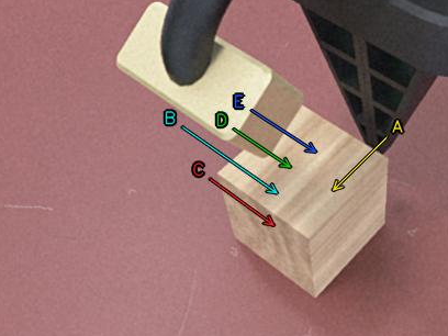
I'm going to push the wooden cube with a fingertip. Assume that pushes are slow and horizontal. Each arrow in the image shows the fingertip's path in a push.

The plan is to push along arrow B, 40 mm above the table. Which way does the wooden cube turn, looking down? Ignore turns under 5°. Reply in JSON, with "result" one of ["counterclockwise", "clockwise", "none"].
{"result": "counterclockwise"}
